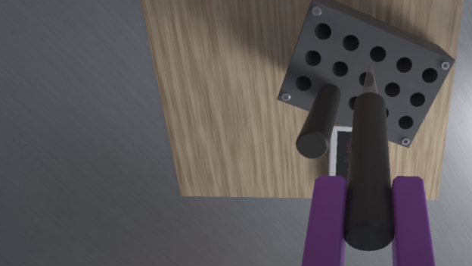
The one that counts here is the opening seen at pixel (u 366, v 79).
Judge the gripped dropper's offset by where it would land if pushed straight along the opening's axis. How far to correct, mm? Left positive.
2 mm
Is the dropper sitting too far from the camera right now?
No
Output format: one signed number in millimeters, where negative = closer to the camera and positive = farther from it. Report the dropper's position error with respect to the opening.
-15
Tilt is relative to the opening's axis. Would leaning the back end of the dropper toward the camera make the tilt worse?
No
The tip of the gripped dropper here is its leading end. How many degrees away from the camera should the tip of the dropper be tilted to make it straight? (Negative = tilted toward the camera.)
13°
